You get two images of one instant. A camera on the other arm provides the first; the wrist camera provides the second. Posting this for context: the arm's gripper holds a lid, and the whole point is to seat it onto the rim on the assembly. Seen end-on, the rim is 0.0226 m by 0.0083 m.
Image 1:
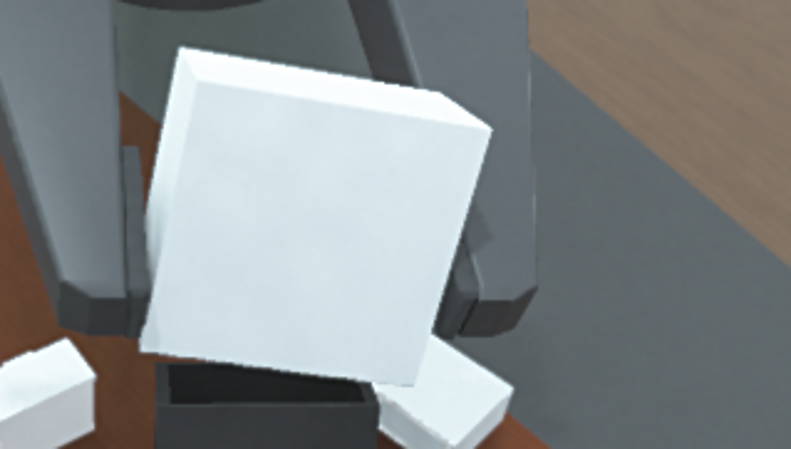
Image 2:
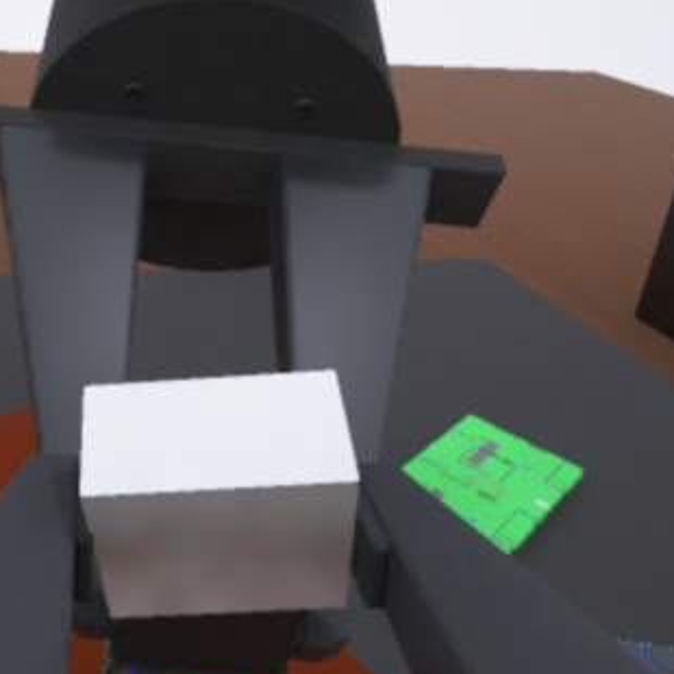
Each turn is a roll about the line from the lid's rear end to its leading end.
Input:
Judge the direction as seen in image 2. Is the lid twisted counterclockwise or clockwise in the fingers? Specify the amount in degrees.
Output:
0 degrees
